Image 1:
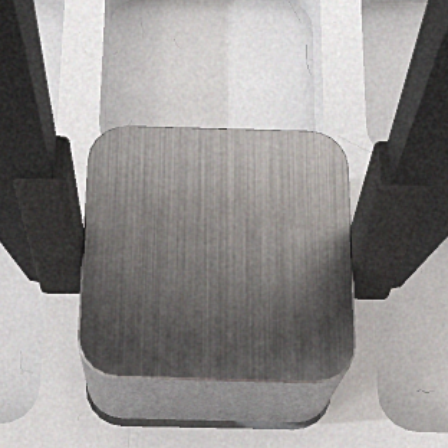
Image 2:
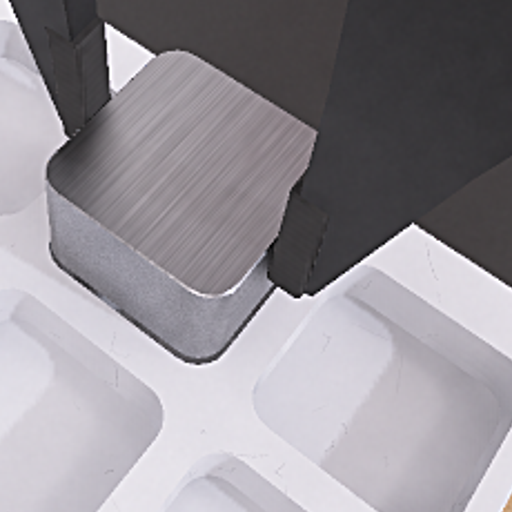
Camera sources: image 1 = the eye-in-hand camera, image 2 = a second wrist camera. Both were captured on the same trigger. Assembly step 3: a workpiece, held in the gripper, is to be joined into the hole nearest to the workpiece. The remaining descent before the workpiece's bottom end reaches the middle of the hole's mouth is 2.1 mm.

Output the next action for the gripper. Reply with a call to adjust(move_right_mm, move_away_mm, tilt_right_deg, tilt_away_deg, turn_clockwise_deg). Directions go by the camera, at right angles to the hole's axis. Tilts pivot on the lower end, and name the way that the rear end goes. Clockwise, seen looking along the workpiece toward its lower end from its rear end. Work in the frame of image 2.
adjust(0.1, 0.1, 2, 2, 0)
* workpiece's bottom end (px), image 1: (209, 303)
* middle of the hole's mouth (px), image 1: (209, 307)
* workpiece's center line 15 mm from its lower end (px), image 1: (214, 271)
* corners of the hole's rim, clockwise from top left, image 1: (95, 194), (326, 198), (332, 430), (84, 425)
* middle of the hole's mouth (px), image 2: (182, 240)
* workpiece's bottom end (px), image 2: (182, 234)
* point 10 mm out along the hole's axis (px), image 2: (188, 212)
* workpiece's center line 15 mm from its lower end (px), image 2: (188, 192)
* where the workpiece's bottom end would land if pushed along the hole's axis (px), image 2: (181, 240)
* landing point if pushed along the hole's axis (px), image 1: (209, 307)
